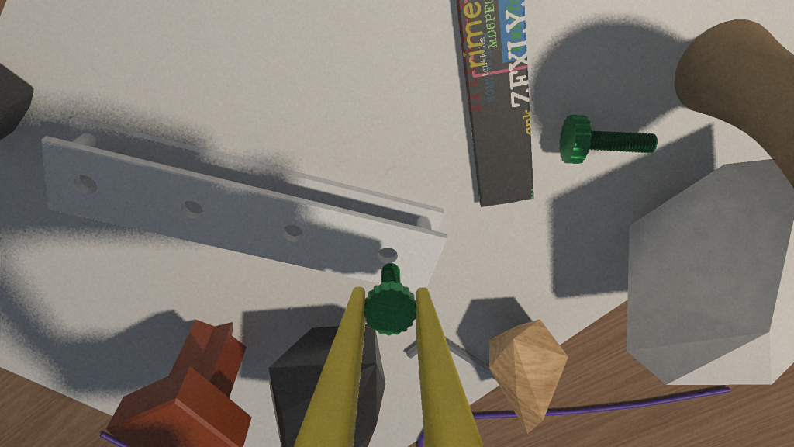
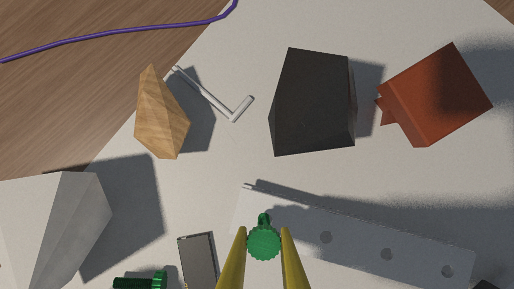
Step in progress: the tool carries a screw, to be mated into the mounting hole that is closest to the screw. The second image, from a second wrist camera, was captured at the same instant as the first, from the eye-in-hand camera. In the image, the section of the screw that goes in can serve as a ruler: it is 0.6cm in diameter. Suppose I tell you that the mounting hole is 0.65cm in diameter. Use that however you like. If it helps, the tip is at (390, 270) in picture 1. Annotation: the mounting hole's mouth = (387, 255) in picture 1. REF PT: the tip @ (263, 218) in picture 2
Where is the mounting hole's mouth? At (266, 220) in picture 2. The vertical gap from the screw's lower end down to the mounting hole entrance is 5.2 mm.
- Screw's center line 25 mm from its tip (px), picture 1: (390, 310)
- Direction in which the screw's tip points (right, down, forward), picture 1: [-0.01, -0.34, 0.94]
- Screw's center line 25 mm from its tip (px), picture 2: (263, 243)
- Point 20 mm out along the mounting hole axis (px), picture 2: (266, 229)
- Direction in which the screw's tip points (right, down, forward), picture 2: [0.02, -0.21, 0.98]
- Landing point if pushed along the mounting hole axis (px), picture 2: (263, 216)
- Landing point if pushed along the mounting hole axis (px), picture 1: (391, 260)

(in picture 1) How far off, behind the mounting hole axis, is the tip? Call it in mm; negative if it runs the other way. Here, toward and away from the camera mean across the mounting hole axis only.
2.1

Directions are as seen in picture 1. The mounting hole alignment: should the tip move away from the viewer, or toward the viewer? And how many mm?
Toward, 2.1 mm

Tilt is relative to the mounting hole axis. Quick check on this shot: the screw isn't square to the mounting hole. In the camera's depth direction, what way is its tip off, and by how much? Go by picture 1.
Away from the camera, 13°

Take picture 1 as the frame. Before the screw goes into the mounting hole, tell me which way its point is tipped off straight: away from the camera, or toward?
Away
